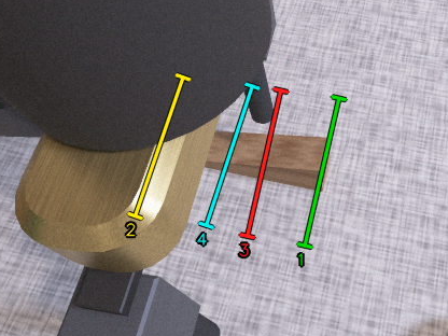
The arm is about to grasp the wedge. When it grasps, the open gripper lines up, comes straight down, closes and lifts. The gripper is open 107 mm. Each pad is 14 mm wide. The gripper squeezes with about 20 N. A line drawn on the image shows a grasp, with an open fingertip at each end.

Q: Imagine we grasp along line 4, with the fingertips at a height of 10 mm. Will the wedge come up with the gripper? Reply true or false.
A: true
